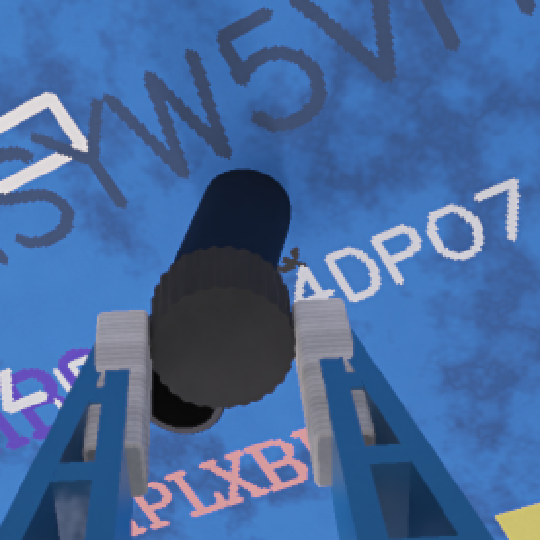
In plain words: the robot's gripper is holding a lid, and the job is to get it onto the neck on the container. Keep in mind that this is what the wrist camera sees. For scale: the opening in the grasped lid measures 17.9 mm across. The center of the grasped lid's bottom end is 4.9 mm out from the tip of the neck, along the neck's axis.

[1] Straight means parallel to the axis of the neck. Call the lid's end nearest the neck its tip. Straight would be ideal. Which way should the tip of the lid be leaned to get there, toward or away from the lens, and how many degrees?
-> Toward the lens, 6°

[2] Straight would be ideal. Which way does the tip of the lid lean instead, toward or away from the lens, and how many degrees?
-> Away from the lens, 6°

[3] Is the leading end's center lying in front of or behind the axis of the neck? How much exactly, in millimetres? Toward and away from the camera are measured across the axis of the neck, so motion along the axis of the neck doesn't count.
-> In front, 25 mm

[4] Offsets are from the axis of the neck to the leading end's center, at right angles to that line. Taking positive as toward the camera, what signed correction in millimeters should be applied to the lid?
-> -25 mm

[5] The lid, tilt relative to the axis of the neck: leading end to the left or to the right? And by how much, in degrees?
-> Left, 12 degrees

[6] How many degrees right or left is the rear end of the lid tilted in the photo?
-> 12° right.

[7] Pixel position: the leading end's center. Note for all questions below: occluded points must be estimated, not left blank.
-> (220, 306)

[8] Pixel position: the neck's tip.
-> (177, 397)

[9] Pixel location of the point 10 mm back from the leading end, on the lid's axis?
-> (222, 340)

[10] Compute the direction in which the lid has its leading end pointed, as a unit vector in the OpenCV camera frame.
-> [0.00, -0.52, 0.86]

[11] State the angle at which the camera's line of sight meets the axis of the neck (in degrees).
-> 40 degrees

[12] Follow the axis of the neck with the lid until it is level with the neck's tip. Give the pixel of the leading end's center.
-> (226, 290)
